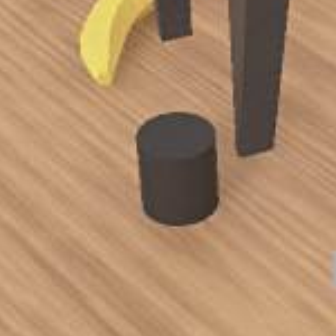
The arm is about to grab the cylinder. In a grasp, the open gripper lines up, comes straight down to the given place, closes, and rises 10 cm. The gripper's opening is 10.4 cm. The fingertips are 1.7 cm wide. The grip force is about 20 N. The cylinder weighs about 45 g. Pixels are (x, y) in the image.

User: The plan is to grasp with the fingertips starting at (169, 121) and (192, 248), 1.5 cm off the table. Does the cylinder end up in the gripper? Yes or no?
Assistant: Yes
